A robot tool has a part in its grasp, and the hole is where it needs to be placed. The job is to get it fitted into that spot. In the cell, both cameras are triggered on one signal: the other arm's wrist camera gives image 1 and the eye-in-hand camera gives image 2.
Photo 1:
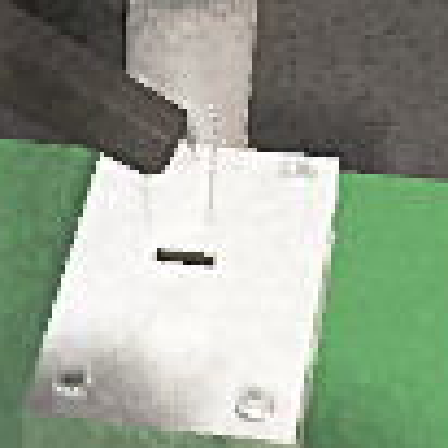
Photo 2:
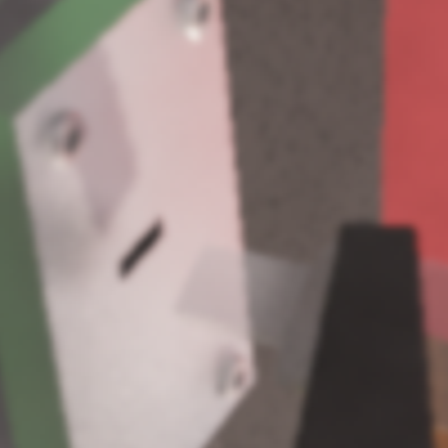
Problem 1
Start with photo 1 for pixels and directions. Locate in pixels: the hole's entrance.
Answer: [185, 257]
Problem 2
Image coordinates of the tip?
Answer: [179, 230]
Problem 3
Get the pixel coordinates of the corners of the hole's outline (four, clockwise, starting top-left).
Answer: [156, 248], [217, 254], [214, 267], [153, 261]
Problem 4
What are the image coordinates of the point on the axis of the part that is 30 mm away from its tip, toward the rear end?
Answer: [190, 33]
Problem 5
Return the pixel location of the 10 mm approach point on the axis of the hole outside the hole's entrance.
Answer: [186, 199]
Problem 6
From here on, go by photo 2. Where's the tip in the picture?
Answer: [191, 282]
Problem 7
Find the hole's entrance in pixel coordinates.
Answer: [141, 248]
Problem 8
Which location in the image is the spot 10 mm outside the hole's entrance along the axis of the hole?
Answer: [227, 274]
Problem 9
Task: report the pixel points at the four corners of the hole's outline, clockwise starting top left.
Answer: [161, 214], [164, 235], [120, 284], [117, 262]
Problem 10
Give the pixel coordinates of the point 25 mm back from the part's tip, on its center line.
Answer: [420, 338]
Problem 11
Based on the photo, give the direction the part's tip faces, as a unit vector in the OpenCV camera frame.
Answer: [-0.90, -0.19, 0.39]
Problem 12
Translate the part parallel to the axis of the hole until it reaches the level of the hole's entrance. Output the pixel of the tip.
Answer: [139, 266]
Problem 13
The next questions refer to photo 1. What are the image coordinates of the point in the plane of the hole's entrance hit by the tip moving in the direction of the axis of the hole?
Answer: [178, 265]
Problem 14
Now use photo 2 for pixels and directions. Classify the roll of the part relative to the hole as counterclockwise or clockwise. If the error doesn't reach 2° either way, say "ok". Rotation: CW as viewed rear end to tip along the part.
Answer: counterclockwise
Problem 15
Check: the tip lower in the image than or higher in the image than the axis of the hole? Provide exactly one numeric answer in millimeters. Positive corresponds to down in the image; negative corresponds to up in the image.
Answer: 1.8
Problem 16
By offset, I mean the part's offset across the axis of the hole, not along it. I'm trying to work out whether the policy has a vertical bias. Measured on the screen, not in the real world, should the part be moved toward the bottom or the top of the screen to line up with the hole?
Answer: Top
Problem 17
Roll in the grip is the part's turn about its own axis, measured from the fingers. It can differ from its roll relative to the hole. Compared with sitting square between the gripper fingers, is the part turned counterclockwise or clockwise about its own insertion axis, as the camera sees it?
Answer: Counterclockwise
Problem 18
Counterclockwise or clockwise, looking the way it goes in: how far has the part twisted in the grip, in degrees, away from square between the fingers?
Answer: counterclockwise, 30.2 degrees
